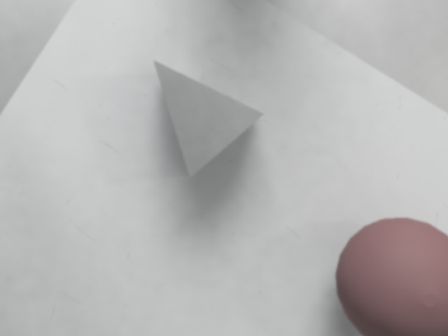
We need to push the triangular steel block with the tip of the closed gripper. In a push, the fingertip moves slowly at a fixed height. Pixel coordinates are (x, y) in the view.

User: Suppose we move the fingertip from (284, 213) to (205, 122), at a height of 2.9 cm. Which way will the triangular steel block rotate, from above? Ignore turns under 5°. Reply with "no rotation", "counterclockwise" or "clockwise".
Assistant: no rotation
